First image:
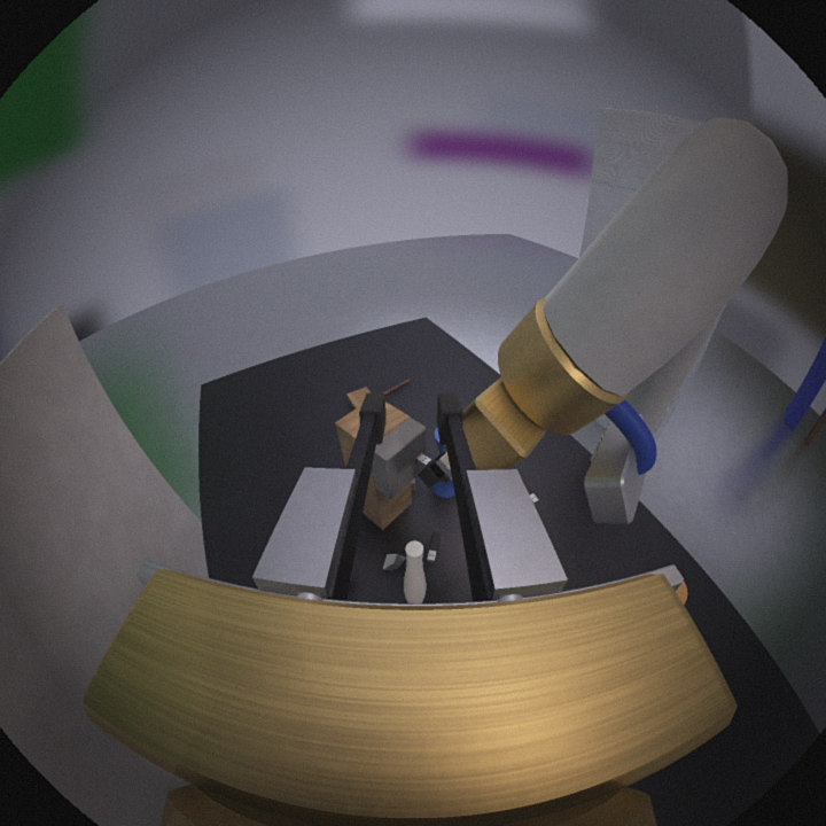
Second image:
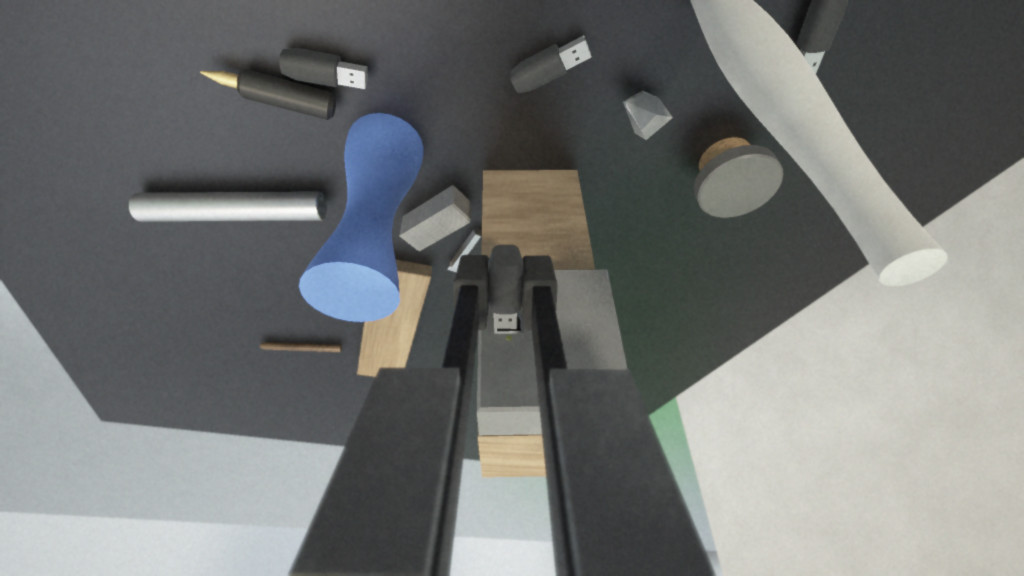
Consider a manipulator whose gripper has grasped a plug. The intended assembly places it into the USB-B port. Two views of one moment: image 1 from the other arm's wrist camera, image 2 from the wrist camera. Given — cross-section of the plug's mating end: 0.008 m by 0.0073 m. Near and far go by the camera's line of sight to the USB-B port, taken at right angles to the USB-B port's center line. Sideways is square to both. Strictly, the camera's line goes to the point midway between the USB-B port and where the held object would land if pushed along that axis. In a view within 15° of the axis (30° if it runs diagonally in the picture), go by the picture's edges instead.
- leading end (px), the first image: (419, 458)
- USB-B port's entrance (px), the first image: (418, 458)
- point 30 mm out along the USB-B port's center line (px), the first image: (443, 475)
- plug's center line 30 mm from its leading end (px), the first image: (444, 475)
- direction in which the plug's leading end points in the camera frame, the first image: [-0.75, -0.44, 0.50]
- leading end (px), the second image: (505, 320)
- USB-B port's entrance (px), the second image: (508, 322)
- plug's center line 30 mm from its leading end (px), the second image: (505, 266)
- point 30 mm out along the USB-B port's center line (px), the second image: (509, 268)
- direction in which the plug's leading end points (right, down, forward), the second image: [-0.01, 0.63, 0.78]
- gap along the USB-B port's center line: 0.2 mm
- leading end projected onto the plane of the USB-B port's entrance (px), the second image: (505, 320)
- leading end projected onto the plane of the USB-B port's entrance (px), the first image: (419, 458)
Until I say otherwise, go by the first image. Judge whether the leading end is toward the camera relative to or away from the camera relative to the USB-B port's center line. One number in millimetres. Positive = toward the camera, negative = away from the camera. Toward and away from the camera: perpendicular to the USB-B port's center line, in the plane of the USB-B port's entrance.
-1.1
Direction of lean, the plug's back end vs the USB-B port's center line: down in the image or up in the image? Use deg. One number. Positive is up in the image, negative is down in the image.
0
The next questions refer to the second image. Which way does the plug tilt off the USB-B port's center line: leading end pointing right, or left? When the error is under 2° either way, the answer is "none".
none
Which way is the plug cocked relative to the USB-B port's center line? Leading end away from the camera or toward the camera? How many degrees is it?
0°
